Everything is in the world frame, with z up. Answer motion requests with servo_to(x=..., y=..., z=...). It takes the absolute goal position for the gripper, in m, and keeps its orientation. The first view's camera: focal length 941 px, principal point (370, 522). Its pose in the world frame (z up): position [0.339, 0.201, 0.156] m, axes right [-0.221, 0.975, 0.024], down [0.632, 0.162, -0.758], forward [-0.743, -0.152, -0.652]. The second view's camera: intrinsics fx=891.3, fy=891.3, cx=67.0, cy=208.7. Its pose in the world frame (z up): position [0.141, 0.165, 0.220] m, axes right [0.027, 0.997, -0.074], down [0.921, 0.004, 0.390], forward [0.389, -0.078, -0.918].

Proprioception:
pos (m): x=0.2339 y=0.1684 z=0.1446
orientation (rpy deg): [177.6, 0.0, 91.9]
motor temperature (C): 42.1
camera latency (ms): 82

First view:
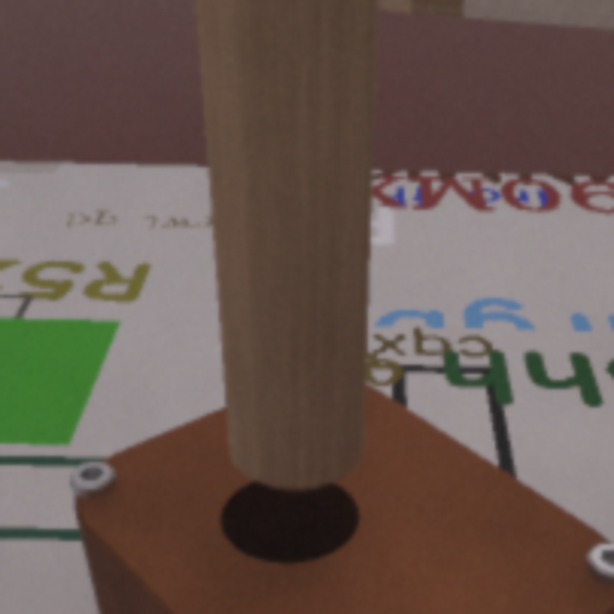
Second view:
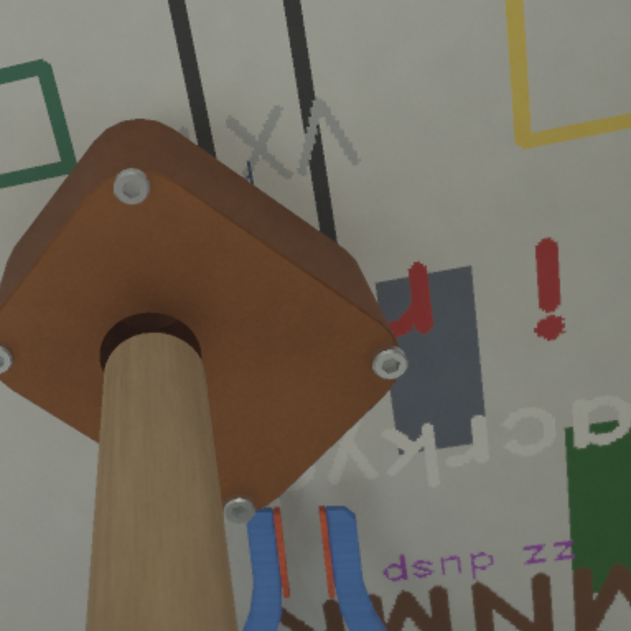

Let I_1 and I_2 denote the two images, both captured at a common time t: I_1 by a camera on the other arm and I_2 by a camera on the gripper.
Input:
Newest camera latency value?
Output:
82 ms
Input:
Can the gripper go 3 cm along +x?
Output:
servo_to(x=0.2639, y=0.1684, z=0.1446)
